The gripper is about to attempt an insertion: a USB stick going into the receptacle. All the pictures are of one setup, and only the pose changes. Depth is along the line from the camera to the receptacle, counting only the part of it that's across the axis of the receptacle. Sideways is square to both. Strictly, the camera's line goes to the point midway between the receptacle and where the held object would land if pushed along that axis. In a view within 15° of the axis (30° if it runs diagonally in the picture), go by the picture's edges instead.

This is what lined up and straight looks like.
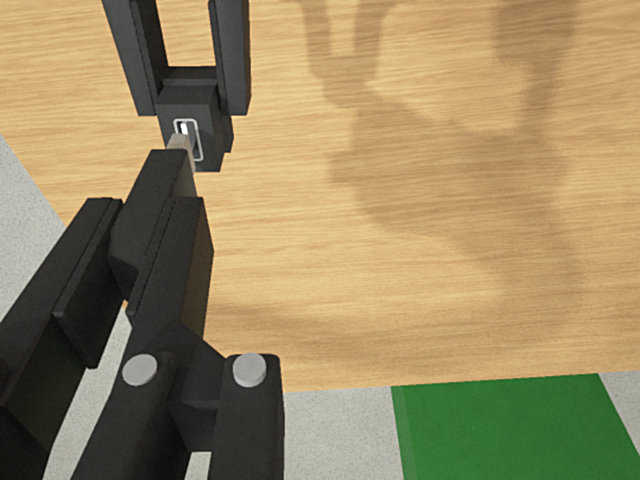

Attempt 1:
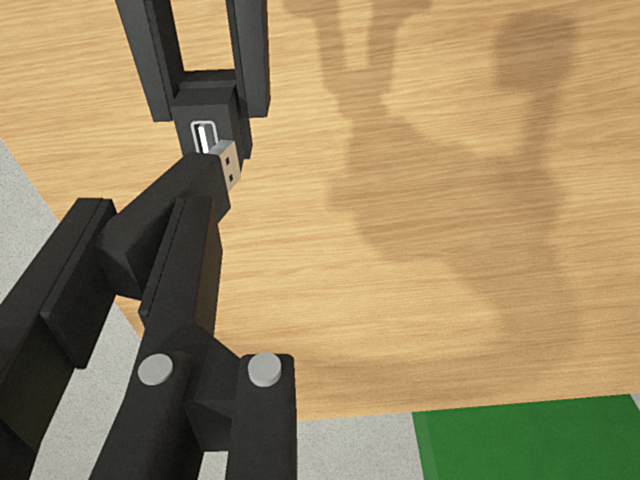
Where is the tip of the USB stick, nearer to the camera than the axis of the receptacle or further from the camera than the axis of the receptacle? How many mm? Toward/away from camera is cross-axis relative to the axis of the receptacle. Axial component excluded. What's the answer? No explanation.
1.3 mm further
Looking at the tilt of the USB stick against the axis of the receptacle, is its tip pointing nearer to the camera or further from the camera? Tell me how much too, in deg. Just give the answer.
9 deg nearer
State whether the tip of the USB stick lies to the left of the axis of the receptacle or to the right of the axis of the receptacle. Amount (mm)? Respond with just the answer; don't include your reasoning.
7.7 mm right
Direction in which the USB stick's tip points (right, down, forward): [0.32, -0.61, 0.73]

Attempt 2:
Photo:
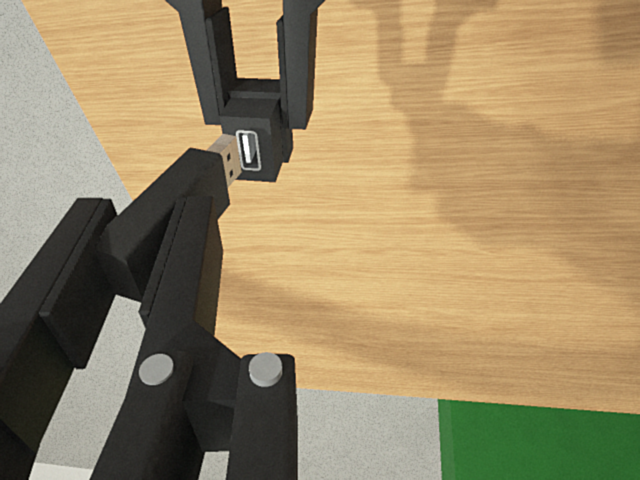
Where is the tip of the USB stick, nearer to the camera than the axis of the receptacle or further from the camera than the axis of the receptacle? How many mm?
5.1 mm nearer
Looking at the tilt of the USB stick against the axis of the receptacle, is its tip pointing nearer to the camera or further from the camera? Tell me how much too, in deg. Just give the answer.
6 deg nearer
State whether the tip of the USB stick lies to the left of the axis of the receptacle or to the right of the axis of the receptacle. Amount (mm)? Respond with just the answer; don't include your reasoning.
4.0 mm left
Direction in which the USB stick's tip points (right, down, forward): [0.34, -0.65, 0.68]

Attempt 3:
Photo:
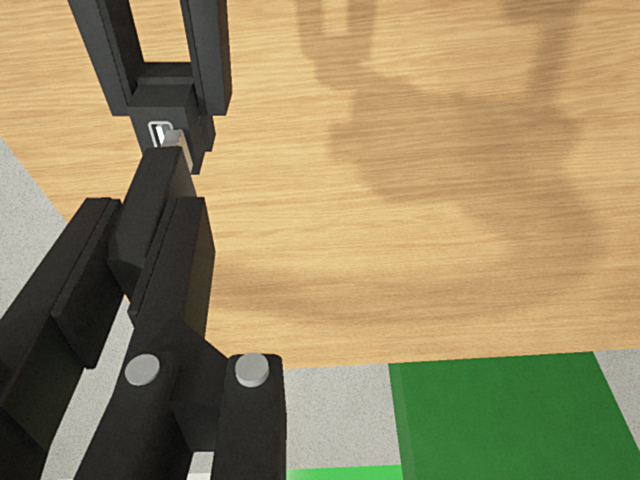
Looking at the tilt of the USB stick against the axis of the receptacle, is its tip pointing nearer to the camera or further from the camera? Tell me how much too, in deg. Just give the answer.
2 deg further
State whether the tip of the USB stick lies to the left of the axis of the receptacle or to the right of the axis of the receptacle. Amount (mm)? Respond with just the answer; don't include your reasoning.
4.2 mm right
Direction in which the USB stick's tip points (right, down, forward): [-0.05, -0.70, 0.72]
